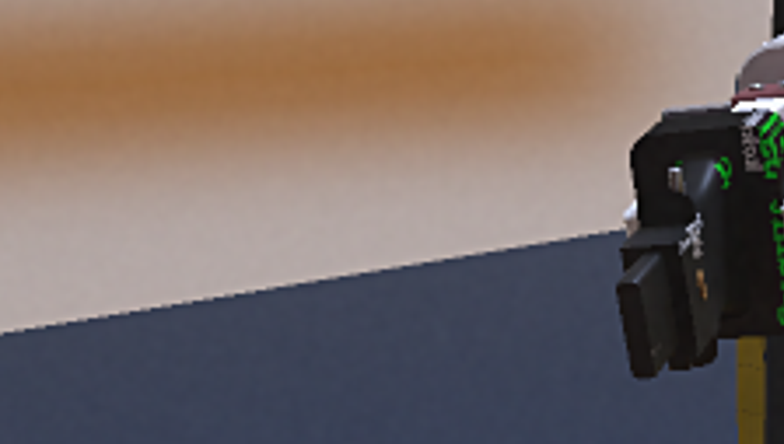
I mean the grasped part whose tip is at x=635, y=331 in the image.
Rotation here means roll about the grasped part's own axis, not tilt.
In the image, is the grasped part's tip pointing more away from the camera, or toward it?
toward
